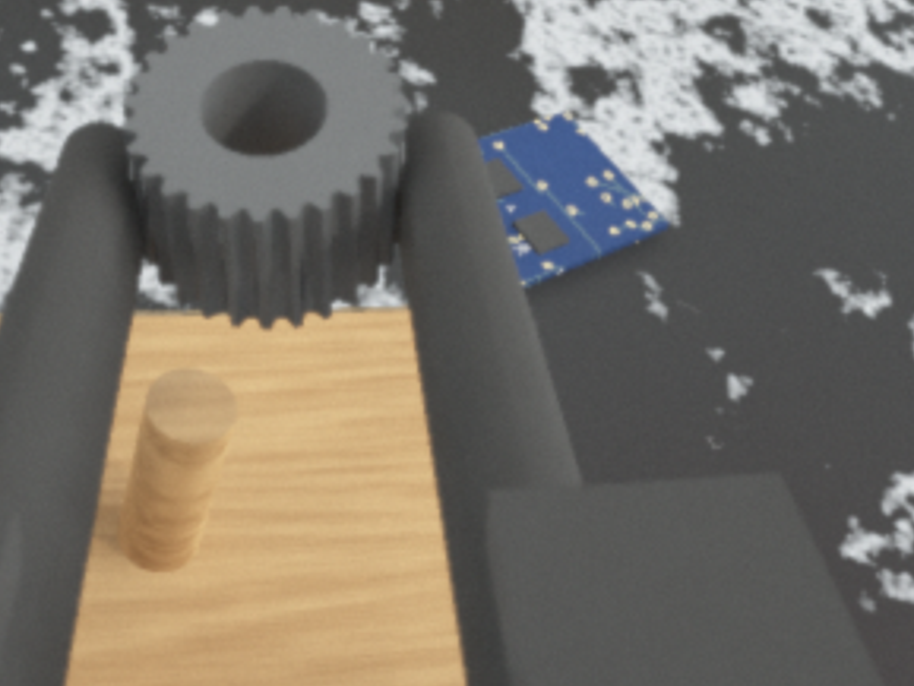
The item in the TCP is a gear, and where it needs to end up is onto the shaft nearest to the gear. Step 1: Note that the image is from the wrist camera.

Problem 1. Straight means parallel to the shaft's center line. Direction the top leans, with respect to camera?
Toward the camera.

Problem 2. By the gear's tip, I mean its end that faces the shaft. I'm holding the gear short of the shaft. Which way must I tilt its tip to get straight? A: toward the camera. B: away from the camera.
A

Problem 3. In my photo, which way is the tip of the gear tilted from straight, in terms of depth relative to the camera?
Away from the camera

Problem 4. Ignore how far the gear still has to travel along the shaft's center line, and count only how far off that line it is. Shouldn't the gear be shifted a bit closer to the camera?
Yes

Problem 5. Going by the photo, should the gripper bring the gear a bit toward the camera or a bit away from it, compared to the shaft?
A bit toward the camera, 4.1 mm.

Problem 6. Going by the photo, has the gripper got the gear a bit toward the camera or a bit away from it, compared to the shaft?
A bit away from the camera, 4.1 mm.

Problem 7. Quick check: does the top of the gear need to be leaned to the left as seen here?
No.

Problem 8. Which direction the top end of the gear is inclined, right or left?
It is inclined to the left.

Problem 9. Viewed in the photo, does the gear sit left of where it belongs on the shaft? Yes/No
No

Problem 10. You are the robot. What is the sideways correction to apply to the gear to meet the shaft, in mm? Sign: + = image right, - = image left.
-3.2 mm

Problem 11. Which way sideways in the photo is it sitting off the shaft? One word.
right
